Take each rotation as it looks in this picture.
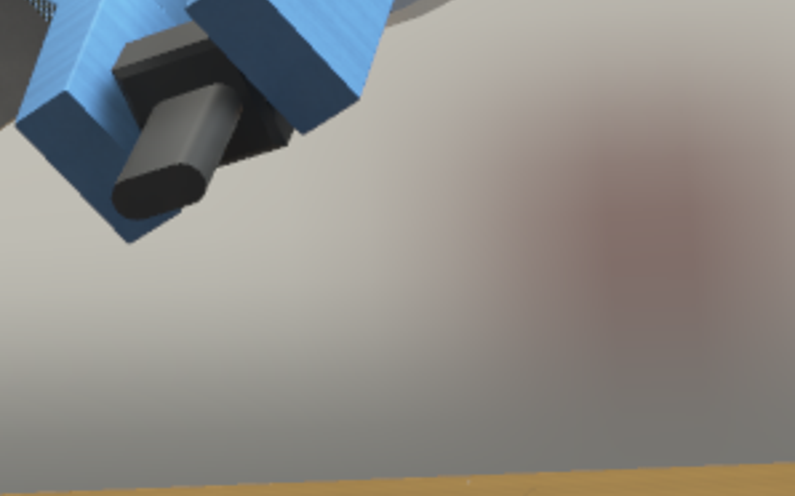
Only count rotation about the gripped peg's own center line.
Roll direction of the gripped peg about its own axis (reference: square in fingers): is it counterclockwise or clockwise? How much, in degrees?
16° clockwise

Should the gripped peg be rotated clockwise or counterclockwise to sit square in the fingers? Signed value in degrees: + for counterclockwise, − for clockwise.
16
